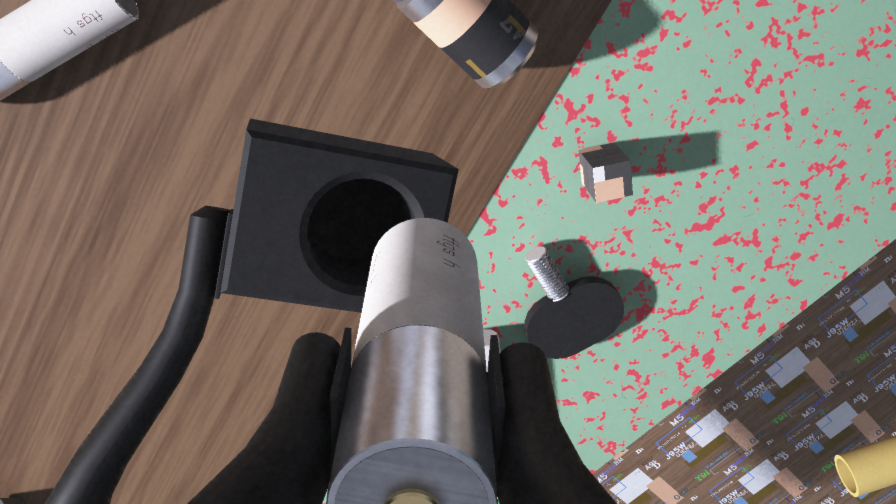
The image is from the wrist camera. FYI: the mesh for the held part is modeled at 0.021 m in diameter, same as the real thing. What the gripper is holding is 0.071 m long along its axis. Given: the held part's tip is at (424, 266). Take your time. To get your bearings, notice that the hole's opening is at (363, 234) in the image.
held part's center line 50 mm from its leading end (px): (417, 414)
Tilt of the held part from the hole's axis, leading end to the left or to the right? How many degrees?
right, 11.3°
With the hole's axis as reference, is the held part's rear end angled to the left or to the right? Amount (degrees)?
left, 11.3°
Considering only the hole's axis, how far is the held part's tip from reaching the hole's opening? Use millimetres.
Can't tell exactly from nearly end-on: probably 4 to 22 mm. A look from the side would settle it.
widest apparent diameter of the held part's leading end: 105 px
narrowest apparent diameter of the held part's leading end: 95 px
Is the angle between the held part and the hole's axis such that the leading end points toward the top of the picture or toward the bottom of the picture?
up
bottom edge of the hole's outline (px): (365, 288)
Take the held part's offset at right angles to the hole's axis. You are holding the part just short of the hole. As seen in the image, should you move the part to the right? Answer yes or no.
No
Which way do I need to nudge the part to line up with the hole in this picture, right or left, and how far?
Left, 10.6 mm
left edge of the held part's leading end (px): (372, 264)
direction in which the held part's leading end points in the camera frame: [0.00, -0.41, 0.91]
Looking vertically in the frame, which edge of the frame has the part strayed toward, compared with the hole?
The bottom edge
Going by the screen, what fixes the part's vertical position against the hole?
Bring it higher
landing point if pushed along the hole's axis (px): (413, 250)
